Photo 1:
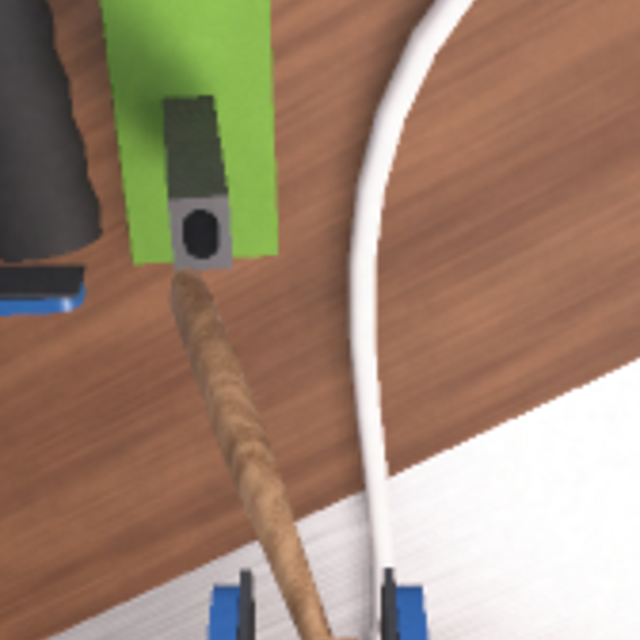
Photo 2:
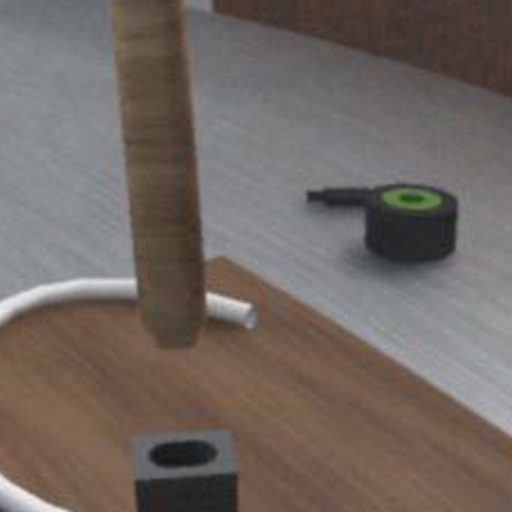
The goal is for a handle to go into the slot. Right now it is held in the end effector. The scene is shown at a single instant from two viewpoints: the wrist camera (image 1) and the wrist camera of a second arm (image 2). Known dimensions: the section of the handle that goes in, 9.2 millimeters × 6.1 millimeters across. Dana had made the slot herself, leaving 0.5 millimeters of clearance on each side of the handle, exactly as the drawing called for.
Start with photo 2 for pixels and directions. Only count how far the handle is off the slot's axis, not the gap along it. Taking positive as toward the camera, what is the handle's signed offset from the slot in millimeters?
+4.1 mm
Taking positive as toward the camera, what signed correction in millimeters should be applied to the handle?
-4.1 mm
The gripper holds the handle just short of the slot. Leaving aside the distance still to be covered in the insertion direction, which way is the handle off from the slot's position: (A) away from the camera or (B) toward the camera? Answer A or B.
B
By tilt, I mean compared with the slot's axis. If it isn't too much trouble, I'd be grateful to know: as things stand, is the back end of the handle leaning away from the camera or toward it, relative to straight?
Away
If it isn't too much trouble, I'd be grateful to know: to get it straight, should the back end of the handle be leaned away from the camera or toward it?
Toward
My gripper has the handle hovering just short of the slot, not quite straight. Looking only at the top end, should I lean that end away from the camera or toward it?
Toward the camera.
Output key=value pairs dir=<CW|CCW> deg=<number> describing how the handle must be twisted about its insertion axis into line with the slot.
dir=CCW deg=13
